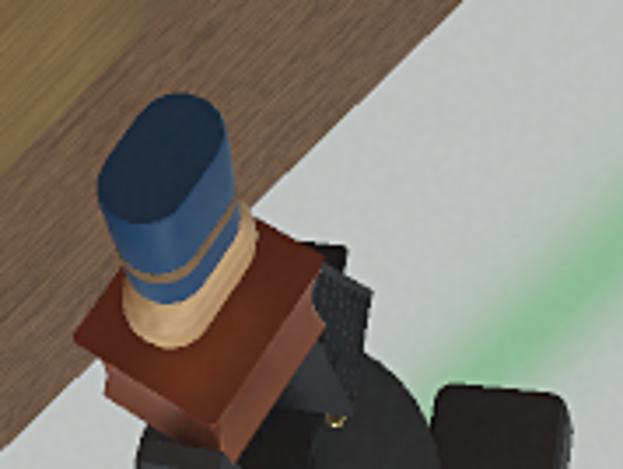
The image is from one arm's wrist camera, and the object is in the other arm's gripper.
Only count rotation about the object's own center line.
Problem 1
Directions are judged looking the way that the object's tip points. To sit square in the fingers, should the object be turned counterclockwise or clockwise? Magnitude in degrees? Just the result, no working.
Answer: 23 degrees clockwise

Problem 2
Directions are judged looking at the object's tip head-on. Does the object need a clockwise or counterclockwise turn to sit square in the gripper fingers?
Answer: Counterclockwise
